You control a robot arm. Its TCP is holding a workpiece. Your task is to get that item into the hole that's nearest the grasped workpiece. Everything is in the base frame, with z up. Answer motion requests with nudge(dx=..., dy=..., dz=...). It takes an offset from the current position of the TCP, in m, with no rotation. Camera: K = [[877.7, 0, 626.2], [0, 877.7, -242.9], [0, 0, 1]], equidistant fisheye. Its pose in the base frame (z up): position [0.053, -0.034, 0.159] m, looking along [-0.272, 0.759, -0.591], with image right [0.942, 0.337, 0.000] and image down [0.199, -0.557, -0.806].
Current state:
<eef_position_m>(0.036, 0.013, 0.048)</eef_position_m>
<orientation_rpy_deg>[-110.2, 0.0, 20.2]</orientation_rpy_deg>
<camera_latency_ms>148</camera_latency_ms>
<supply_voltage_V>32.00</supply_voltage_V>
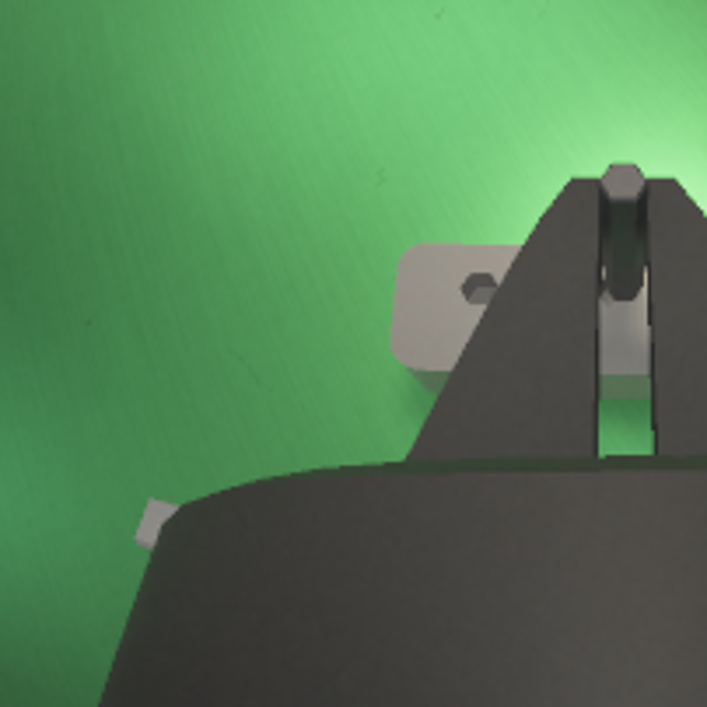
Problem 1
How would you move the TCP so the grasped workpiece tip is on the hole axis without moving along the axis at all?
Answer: nudge(dx=-0.001, dy=0.000, dz=0.000)

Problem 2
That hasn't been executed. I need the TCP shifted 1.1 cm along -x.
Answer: nudge(dx=-0.011, dy=0.000, dz=0.000)
